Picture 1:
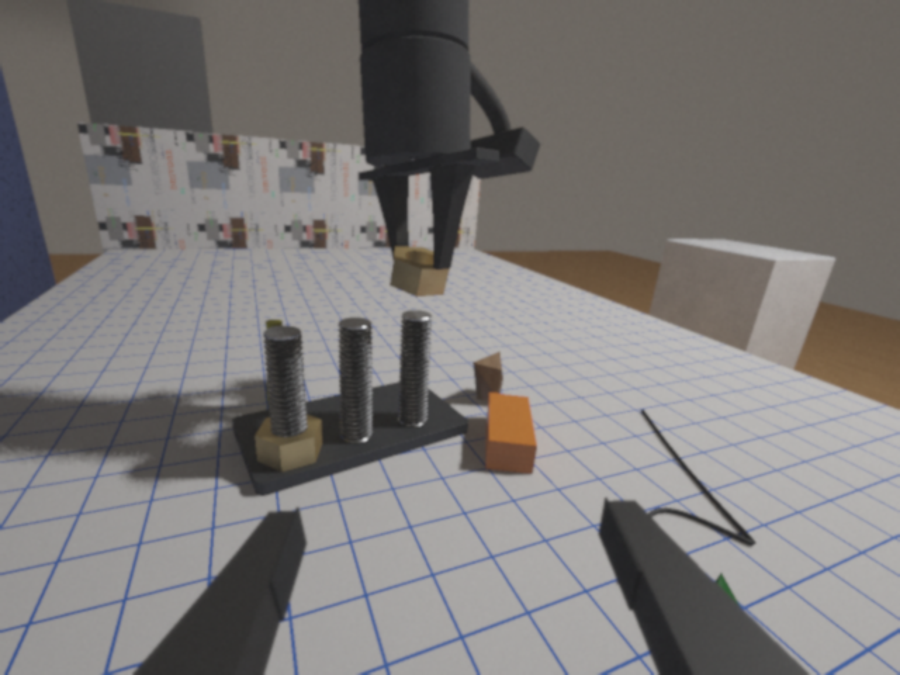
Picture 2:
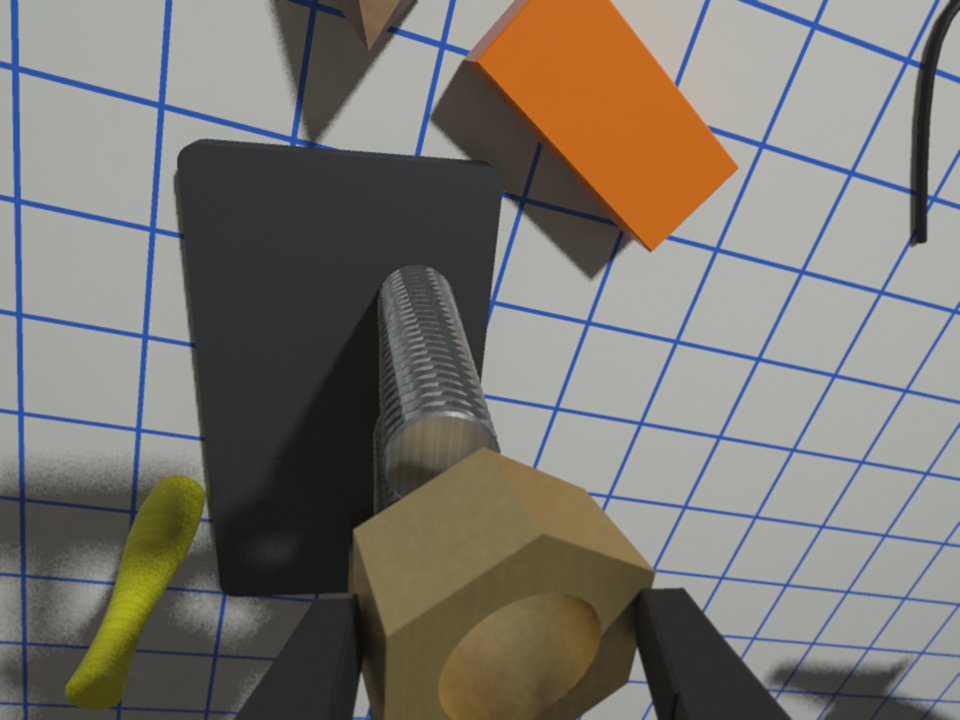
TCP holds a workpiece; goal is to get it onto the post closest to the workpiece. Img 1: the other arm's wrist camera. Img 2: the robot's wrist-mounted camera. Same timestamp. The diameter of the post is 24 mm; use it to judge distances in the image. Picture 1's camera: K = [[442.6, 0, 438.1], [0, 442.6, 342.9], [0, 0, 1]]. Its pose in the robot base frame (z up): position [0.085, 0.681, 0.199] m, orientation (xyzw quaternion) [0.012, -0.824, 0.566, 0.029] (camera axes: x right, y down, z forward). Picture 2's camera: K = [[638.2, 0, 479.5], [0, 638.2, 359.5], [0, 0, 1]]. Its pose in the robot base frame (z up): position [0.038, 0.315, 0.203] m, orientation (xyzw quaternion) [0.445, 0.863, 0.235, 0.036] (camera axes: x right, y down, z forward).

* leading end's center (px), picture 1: [416, 284]
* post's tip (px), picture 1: [416, 314]
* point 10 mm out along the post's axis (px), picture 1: [417, 301]
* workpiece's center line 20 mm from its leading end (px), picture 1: [421, 257]
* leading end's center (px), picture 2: [471, 562]
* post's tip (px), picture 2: [442, 464]
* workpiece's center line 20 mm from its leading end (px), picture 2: [522, 660]
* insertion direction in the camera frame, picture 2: [-0.15, -0.44, 0.89]
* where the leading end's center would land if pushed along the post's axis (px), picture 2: [454, 475]
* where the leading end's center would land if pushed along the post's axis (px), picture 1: [415, 315]

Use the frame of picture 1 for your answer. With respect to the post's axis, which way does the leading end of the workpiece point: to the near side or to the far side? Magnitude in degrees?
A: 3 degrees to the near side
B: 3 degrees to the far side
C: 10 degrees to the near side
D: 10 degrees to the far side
D

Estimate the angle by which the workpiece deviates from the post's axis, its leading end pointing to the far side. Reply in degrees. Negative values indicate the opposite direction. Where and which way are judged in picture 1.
10

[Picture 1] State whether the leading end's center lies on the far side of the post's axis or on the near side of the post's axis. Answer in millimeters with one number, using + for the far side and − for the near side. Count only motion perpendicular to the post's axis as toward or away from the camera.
-4

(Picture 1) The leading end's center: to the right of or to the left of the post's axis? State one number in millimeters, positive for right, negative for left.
-1

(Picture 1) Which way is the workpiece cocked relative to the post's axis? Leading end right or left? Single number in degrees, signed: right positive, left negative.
-8

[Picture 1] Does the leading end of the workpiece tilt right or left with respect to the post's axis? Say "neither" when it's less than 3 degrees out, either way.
left

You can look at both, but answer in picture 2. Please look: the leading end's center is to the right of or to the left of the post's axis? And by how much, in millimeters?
right, 2 mm

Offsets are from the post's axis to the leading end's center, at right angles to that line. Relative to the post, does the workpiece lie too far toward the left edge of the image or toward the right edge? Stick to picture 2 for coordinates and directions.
It lies too far toward the right edge.
